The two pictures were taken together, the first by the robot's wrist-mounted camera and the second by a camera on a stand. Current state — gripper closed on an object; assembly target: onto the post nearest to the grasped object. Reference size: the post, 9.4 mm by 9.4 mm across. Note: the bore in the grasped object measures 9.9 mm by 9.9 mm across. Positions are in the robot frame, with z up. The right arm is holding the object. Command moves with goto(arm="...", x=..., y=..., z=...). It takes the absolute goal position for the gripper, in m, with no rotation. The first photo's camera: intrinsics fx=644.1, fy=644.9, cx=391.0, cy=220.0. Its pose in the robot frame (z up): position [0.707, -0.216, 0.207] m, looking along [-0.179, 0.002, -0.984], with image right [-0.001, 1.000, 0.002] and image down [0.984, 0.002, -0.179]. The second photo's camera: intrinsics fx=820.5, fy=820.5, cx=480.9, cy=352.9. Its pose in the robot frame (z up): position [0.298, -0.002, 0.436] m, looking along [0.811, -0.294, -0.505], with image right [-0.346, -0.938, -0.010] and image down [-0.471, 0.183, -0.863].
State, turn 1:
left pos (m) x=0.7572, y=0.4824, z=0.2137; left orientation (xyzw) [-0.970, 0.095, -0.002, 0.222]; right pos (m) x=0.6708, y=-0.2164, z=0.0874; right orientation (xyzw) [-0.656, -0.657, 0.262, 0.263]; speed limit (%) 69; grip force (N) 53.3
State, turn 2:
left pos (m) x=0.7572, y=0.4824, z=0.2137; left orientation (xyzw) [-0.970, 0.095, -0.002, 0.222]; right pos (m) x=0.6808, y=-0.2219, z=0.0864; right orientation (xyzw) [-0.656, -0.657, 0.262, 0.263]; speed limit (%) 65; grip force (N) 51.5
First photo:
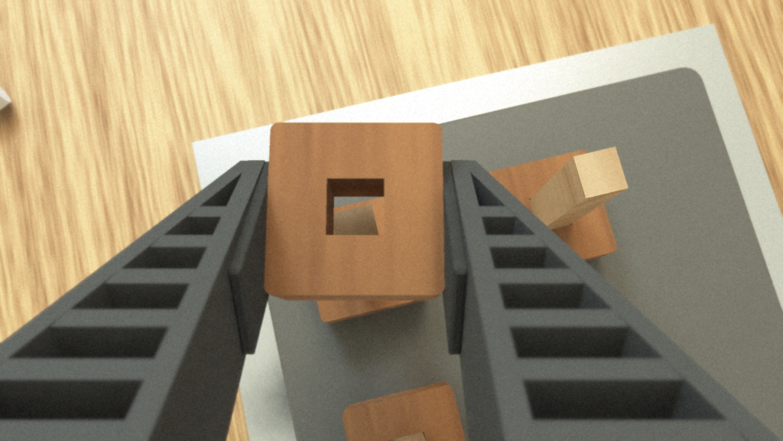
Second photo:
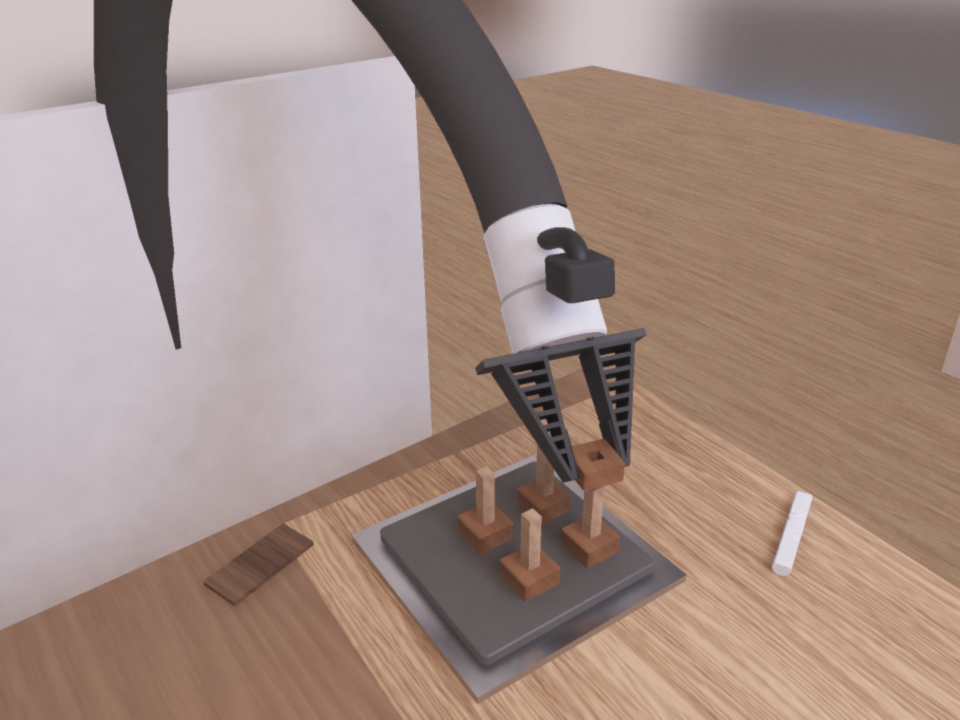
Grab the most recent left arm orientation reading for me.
[-0.970, 0.095, -0.002, 0.222]

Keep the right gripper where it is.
goto(arm="right", x=0.6808, y=-0.2219, z=0.0864)

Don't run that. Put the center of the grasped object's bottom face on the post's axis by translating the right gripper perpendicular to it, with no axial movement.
goto(arm="right", x=0.6807, y=-0.2234, z=0.0864)

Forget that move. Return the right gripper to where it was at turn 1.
goto(arm="right", x=0.6708, y=-0.2164, z=0.0874)
